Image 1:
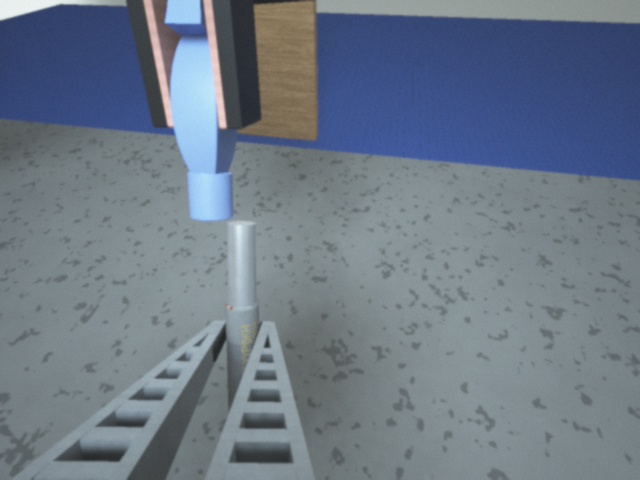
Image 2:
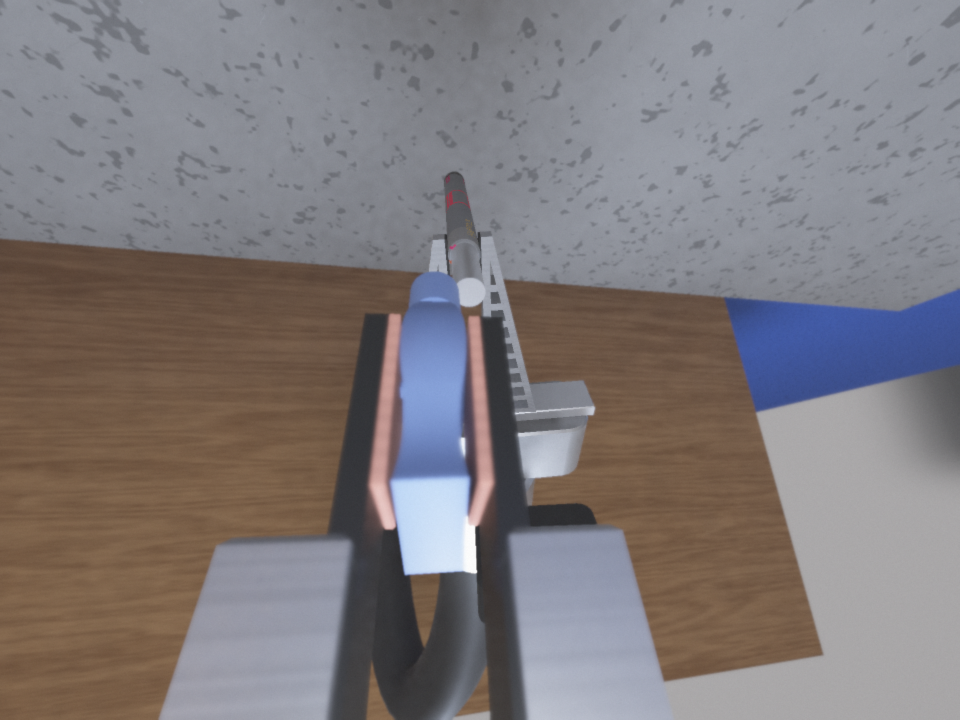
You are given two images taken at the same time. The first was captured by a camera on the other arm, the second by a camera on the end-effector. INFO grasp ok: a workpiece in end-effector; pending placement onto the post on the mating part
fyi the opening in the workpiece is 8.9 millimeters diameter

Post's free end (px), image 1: (241, 223)
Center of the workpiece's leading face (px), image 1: (212, 217)
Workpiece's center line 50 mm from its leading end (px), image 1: (203, 36)
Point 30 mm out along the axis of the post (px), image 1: (239, 120)
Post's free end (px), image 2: (469, 292)
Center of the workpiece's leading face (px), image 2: (435, 292)
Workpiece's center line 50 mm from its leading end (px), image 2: (433, 443)
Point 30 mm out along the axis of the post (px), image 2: (478, 359)
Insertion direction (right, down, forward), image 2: [-0.09, -0.60, 0.80]
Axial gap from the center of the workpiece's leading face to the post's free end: 1.4 mm
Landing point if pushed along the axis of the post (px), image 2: (435, 290)
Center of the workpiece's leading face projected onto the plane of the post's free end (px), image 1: (212, 221)
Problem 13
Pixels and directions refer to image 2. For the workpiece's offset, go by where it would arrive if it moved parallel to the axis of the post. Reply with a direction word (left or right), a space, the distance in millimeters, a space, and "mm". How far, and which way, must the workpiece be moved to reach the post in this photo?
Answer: right 9.2 mm
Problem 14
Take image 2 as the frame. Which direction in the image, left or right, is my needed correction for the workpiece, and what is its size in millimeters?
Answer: Right, 9.2 mm
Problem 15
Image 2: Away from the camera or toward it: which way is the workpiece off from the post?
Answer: toward
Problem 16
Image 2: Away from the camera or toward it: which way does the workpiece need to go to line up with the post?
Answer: away
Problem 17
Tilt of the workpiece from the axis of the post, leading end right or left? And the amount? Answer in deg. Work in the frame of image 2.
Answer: 0°
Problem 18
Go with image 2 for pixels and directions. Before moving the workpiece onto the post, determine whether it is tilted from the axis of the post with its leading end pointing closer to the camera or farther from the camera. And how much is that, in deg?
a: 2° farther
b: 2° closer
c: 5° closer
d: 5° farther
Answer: b
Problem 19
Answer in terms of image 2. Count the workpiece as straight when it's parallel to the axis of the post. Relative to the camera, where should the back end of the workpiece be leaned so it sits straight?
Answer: Toward the camera
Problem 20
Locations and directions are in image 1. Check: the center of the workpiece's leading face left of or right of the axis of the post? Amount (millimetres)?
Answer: Left, 8.5 mm
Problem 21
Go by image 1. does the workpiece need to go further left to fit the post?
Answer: no
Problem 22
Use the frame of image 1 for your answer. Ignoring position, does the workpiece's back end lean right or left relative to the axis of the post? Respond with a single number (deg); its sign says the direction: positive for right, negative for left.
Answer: -1
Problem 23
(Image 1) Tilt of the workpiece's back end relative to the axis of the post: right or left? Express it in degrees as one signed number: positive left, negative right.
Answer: +1
